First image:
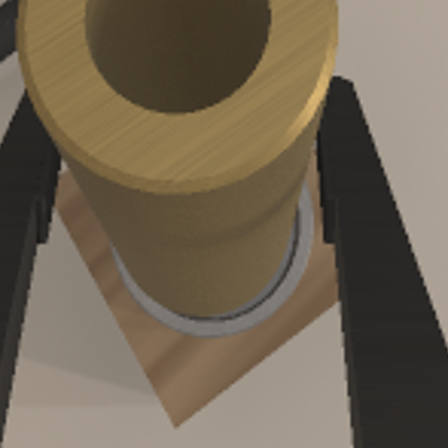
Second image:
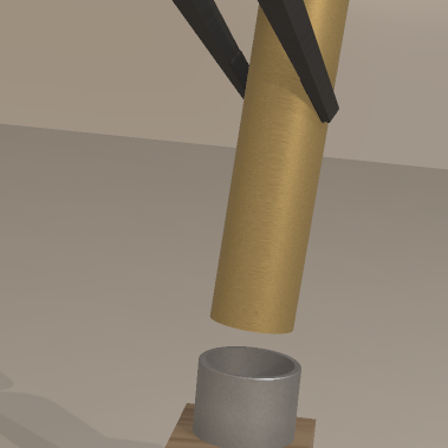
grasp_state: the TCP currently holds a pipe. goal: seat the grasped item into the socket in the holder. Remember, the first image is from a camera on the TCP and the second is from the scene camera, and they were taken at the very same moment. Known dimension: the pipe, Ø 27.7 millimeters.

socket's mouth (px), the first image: [211, 219]
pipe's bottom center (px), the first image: [202, 215]
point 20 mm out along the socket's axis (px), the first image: [209, 215]
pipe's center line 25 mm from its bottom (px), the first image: [199, 189]
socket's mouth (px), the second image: [250, 361]
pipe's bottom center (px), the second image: [251, 322]
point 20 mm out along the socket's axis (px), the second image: [256, 304]
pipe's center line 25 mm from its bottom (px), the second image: [263, 249]
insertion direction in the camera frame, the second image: [-0.15, 0.93, 0.33]
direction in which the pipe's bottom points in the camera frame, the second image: [-0.20, 0.95, 0.24]
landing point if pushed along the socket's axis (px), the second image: [248, 360]
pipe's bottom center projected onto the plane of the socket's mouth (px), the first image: [204, 218]

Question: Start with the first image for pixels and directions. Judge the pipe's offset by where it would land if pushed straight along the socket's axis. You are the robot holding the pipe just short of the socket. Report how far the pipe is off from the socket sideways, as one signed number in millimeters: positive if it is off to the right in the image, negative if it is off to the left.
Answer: -1.1 mm

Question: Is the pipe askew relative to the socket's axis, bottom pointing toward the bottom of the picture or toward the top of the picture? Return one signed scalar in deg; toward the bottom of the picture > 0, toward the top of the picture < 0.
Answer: 6

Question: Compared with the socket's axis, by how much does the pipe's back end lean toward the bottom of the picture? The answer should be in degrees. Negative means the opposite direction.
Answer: -6

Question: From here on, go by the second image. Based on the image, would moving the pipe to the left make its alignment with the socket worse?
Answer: Yes

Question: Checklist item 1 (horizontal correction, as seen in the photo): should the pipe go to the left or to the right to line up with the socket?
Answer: Right
